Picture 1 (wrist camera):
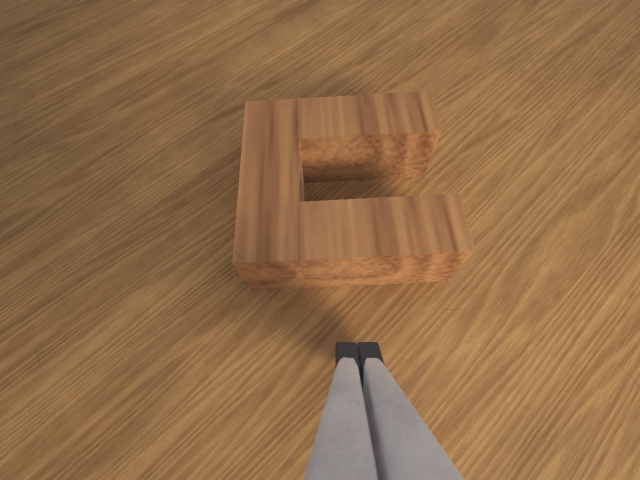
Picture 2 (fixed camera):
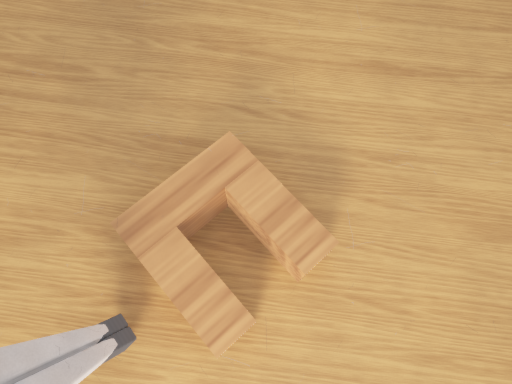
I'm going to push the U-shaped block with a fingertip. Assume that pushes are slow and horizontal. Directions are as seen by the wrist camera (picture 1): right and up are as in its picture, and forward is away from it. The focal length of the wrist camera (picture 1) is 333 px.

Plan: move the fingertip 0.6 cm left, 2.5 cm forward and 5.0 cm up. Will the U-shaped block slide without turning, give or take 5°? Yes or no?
Yes

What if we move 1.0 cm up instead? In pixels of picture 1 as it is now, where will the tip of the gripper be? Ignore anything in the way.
(356, 333)
